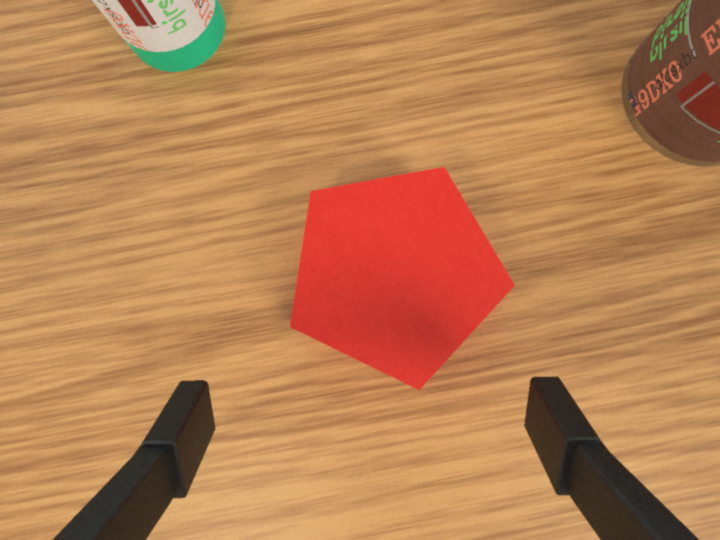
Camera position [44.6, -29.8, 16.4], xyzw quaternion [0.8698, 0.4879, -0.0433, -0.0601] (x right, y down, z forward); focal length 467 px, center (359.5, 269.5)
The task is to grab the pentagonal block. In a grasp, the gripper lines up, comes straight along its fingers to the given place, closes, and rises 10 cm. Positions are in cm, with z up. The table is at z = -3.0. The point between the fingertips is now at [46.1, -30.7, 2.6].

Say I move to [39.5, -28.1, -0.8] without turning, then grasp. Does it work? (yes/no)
no

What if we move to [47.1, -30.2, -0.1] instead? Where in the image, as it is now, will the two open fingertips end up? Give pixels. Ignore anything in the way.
[265, 412] and [529, 409]

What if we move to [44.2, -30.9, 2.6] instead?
[174, 350] and [482, 347]

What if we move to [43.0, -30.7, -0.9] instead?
[203, 317] and [446, 314]

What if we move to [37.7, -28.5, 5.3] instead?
[96, 85] and [448, 78]

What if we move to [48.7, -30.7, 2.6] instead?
[256, 486] and [579, 483]

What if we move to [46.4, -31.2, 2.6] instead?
[201, 423] and [516, 420]

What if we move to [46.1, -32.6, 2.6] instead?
[156, 439] and [472, 436]
